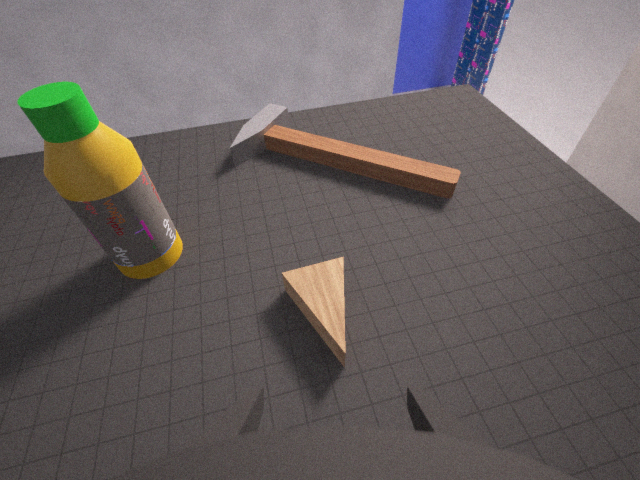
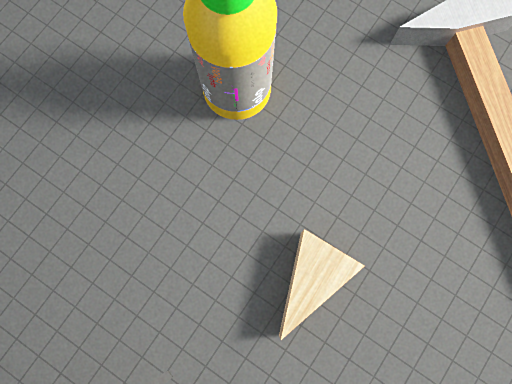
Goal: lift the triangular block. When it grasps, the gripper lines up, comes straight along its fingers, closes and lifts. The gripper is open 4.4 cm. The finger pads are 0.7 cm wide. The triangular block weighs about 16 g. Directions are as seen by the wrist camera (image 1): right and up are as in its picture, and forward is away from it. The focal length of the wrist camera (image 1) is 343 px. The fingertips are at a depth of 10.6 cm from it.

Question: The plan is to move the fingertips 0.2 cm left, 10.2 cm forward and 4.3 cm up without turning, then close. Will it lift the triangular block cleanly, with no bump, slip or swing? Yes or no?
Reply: No

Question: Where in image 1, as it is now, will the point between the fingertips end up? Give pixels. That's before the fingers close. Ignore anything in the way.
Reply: [325, 248]

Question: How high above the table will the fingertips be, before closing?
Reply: 4.0 cm

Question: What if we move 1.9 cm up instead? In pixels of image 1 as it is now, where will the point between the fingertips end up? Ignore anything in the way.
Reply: [335, 335]

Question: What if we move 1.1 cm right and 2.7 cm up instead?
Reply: [370, 307]

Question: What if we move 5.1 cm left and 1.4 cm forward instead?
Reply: [186, 378]

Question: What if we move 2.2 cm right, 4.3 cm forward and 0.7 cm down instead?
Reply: [382, 368]
